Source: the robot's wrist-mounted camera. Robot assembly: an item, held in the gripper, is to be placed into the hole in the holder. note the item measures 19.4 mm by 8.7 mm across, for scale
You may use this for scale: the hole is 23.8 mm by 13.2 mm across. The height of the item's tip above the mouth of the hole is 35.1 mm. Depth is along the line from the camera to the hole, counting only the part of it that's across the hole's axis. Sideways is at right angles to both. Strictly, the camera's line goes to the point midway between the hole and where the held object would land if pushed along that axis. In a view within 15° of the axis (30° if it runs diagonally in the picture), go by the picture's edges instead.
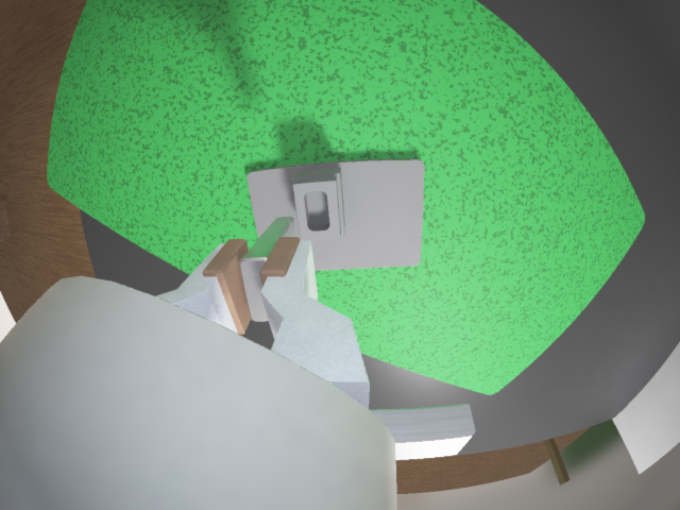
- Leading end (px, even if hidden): (286, 237)
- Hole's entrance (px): (317, 211)
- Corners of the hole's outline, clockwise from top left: (303, 192), (326, 190), (330, 230), (308, 231)
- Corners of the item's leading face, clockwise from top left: (276, 218), (292, 217), (296, 255), (281, 256)
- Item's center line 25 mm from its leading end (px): (277, 254)
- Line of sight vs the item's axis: 17°
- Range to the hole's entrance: 15.8 cm
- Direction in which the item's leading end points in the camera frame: [-0.06, -0.36, 0.93]
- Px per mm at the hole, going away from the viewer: 1.7
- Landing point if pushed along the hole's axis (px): (299, 212)
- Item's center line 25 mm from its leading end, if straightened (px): (273, 263)
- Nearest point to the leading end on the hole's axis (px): (308, 235)

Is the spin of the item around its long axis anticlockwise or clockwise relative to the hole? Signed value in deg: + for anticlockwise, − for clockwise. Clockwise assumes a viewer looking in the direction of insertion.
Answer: -1

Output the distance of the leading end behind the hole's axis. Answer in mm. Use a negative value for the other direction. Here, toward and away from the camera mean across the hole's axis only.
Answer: +5.0

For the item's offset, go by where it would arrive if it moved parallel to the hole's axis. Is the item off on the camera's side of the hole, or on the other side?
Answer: the other side

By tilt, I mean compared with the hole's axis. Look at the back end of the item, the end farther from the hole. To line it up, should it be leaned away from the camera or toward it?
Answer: Away

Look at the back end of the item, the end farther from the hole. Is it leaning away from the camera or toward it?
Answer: Toward it

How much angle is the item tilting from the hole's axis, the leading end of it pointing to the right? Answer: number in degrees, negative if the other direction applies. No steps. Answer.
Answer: -1

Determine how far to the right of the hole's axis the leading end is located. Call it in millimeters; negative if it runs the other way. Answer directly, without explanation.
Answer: -8.8

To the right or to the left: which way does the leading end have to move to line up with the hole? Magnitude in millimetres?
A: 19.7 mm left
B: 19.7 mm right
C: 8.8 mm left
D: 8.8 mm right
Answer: D

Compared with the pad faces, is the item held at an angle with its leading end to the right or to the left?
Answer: Left
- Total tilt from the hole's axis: 9°
